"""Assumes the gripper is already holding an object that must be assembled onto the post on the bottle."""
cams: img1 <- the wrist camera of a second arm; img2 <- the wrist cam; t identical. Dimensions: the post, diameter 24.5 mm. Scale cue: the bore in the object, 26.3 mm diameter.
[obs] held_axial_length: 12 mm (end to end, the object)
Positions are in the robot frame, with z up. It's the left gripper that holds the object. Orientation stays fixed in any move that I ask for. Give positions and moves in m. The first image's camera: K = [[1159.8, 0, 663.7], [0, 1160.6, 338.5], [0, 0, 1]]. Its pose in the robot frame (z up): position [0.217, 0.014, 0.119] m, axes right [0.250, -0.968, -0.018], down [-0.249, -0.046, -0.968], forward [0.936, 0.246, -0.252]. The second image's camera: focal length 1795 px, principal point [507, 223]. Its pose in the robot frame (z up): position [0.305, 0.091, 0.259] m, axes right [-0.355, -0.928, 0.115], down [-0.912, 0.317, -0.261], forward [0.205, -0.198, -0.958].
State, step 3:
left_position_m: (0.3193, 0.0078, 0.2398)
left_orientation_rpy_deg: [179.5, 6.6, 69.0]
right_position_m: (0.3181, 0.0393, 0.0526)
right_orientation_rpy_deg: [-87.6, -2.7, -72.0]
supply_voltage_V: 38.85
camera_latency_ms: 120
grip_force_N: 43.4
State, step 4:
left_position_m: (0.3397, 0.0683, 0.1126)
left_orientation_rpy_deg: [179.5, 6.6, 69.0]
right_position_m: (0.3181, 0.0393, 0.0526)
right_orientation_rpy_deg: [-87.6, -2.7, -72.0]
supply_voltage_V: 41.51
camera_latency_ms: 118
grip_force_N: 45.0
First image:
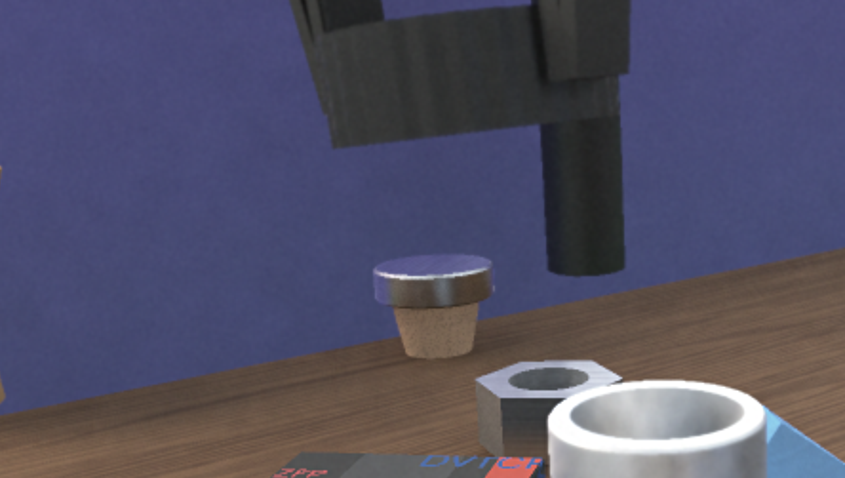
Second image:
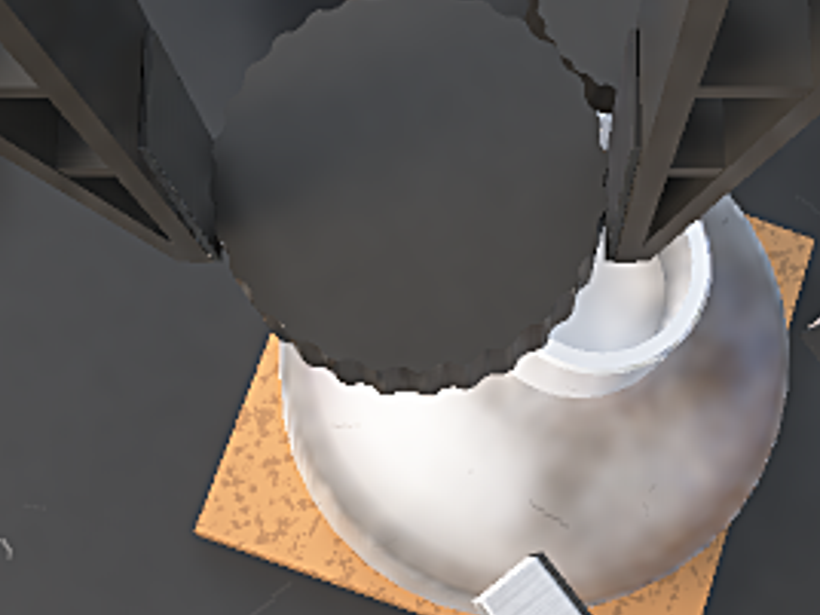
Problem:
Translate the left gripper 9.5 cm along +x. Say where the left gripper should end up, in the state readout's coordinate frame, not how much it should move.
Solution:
(0.4347, 0.0683, 0.1126)
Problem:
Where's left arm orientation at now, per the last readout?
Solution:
[179.5, 6.6, 69.0]
